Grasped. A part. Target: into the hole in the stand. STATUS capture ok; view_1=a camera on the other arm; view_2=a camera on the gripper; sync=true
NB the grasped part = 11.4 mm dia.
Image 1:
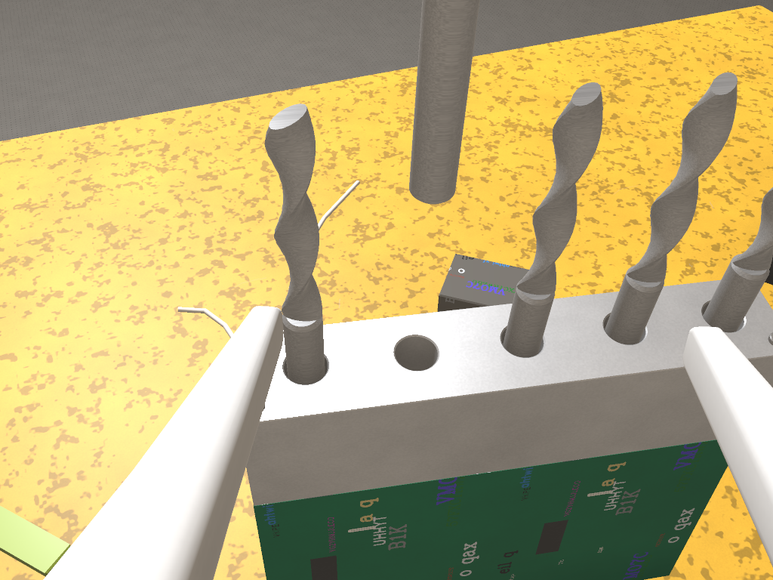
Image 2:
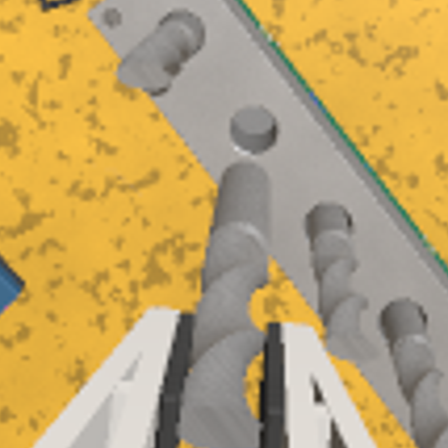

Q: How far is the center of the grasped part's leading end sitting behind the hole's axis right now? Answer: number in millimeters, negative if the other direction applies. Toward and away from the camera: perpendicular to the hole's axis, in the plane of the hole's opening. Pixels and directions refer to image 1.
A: -1.0
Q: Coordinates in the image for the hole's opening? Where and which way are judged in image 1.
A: (416,352)
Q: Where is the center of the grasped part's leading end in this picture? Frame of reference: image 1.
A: (431,191)
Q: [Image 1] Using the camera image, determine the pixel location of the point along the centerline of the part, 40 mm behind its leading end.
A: (446,46)
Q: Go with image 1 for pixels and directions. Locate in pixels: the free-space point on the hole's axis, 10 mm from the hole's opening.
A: (418,332)
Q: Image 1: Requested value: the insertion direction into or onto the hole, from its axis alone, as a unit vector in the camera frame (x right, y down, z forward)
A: [-0.03, 0.67, 0.74]
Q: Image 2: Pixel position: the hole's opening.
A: (254,130)
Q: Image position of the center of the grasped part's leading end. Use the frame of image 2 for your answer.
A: (245,185)
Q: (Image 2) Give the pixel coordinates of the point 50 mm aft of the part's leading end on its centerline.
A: (238,249)
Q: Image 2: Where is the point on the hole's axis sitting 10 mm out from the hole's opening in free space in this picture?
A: (253,137)
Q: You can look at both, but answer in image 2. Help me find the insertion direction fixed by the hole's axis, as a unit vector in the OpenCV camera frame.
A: [0.04, 0.00, 1.00]
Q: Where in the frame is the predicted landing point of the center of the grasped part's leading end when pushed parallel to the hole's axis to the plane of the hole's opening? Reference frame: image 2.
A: (250,131)
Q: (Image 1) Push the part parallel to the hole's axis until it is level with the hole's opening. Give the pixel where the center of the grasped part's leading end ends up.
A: (415,355)
